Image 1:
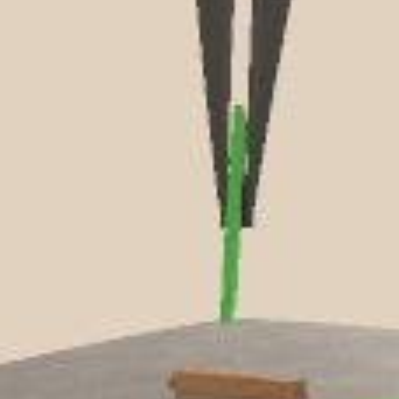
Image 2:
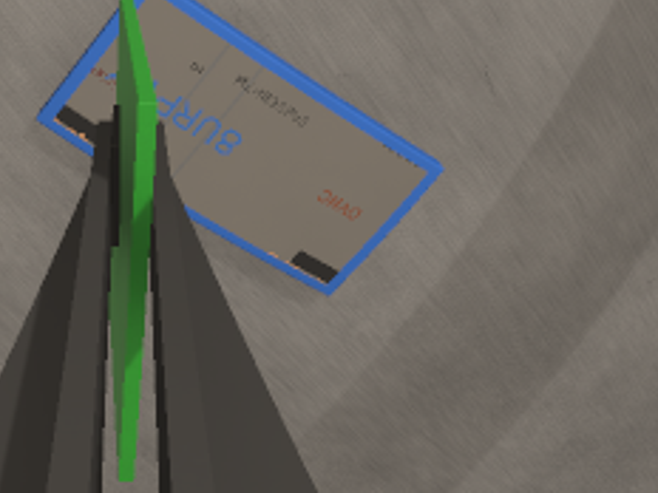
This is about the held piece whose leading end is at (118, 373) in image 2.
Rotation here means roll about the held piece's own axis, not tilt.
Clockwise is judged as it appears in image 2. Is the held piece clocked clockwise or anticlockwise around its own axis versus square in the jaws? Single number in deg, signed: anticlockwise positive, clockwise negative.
2.9
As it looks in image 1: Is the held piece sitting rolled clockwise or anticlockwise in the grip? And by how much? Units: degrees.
Clockwise, 2.9 deg
